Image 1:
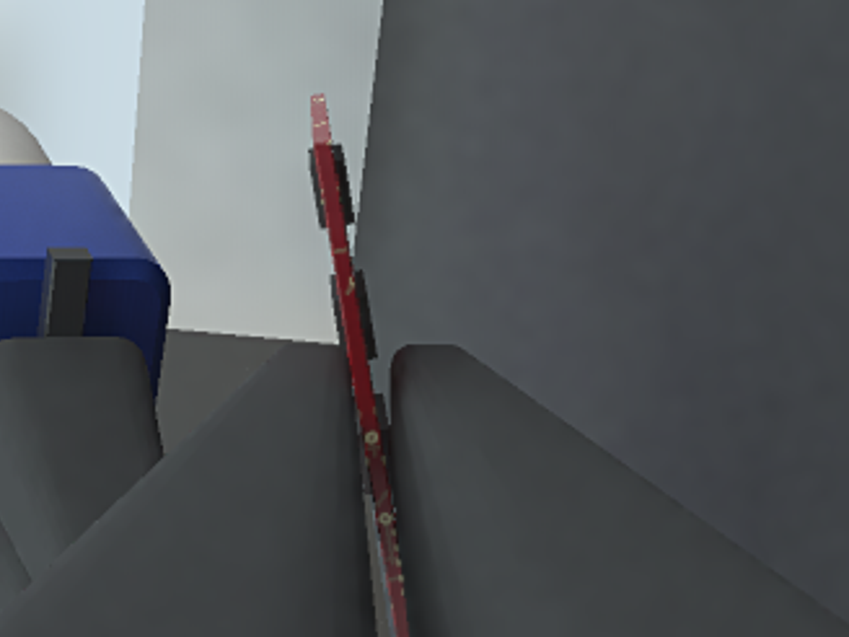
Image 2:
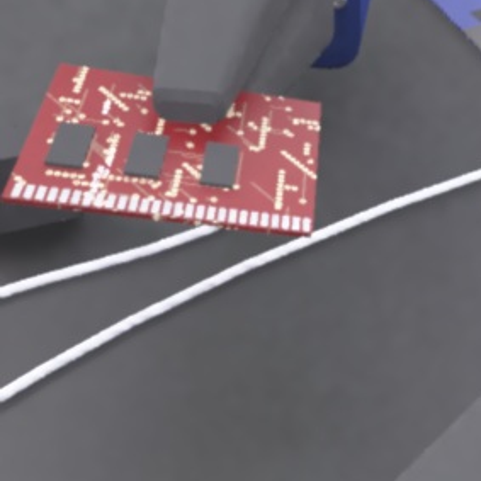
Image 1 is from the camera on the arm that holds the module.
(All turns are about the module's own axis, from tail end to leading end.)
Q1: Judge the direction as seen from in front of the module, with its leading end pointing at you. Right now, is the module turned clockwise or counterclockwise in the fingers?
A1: clockwise
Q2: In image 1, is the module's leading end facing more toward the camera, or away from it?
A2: away
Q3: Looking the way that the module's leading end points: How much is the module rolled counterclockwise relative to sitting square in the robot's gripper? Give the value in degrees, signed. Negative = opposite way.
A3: 10
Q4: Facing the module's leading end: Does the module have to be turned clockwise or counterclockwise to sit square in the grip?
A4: counterclockwise
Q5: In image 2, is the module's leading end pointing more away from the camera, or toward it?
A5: toward
